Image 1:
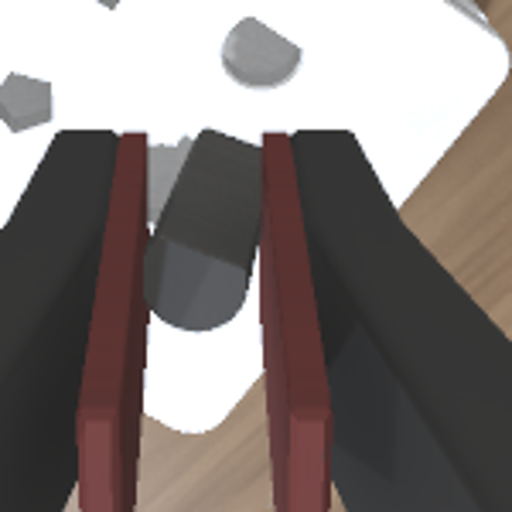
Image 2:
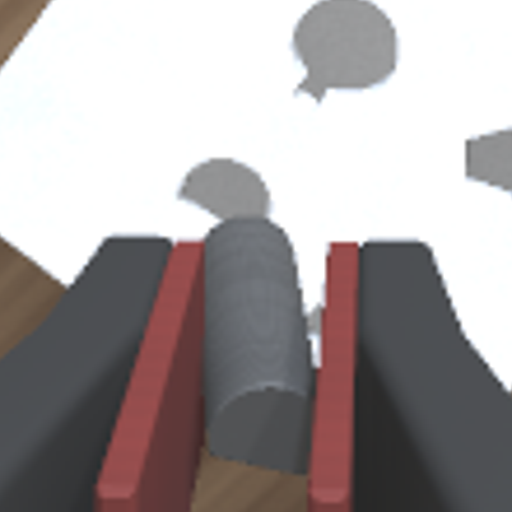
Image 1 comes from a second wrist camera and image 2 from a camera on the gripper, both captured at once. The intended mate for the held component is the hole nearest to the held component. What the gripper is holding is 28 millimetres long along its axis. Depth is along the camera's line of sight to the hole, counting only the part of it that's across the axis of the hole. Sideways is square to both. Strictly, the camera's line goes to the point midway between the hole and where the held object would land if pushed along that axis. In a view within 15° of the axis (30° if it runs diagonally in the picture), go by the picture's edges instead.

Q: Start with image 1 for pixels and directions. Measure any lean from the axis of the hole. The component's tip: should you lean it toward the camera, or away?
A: toward
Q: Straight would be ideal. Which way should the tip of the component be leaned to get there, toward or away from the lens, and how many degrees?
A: Toward the lens, 11.8°
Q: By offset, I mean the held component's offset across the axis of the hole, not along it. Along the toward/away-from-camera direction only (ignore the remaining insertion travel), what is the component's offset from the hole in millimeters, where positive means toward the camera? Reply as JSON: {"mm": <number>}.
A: {"mm": -0.7}
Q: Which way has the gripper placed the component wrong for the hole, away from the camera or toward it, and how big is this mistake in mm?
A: Away from the camera, 0.7 mm.
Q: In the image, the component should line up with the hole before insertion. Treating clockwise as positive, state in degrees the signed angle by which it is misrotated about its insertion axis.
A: -18.3°
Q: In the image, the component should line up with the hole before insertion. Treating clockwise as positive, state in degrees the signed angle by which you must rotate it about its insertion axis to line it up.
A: +18.3°
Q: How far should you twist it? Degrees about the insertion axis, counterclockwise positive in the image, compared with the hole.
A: -18.3
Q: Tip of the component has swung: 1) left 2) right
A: 2
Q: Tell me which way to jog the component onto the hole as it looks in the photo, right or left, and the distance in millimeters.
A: Right, 6.1 millimeters
